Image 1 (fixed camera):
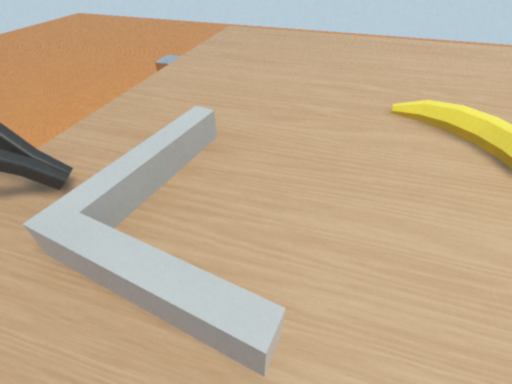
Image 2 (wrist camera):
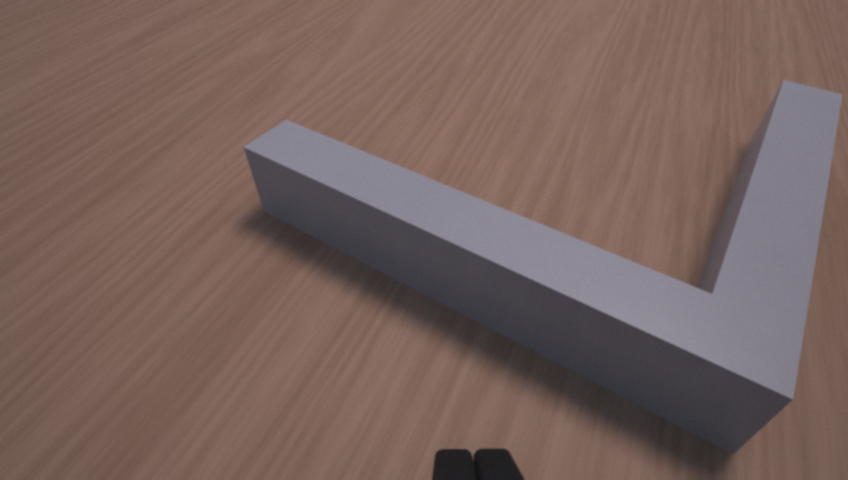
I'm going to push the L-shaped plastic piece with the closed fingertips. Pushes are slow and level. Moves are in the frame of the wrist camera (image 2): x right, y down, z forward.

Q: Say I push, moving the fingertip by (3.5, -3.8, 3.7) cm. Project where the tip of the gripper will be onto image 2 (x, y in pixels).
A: (583, 283)

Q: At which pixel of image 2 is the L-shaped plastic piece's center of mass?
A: (607, 233)

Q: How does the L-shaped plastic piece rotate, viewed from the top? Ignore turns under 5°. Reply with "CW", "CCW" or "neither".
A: neither
